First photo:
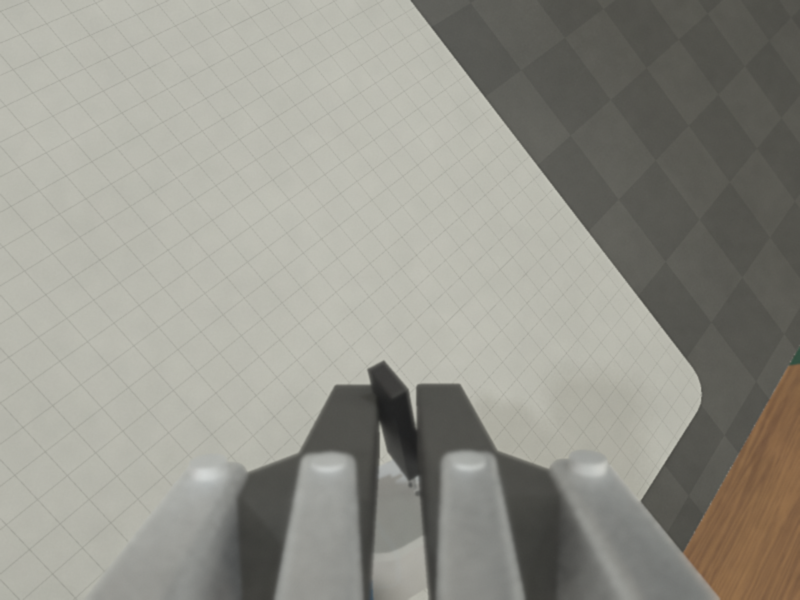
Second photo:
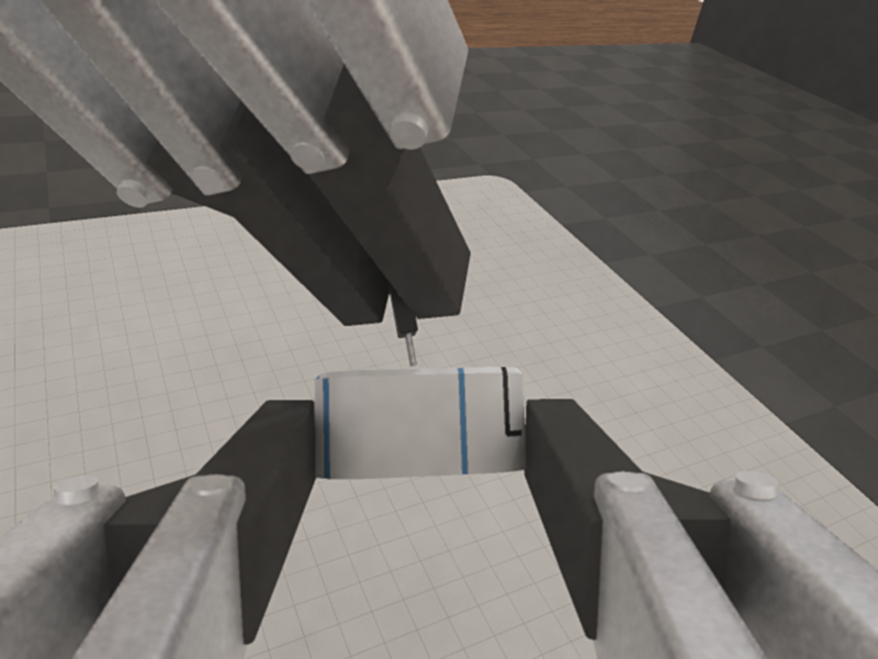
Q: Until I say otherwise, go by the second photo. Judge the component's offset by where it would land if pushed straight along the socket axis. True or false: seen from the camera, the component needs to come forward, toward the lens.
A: True
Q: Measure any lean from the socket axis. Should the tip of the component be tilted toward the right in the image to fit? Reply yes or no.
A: no
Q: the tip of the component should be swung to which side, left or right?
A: left
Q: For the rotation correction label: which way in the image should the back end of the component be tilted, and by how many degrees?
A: Right, 9°
